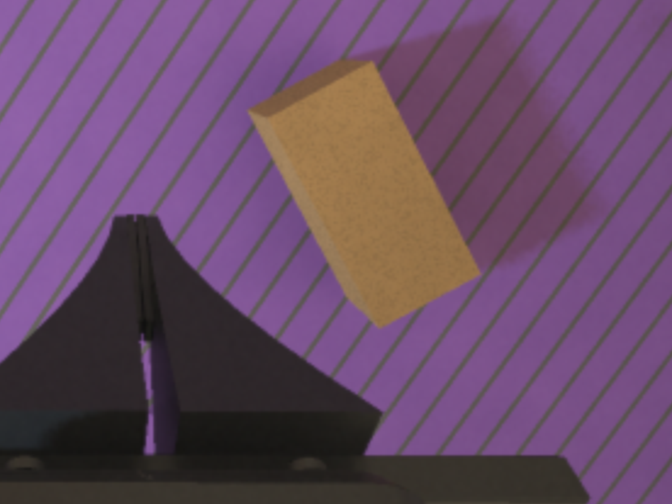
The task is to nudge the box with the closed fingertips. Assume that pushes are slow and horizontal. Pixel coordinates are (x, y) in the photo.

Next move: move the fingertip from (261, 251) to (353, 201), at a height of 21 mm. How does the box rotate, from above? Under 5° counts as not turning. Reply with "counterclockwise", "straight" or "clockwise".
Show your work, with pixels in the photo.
In the photo, it goes mostly right.
The center of mass is at (358, 188). Projected to the push's height, it's at (368, 193).
The push's line passes through the center of mass.
Pushing right, through the center of mass, slides it with almost no turn.
Answer: straight
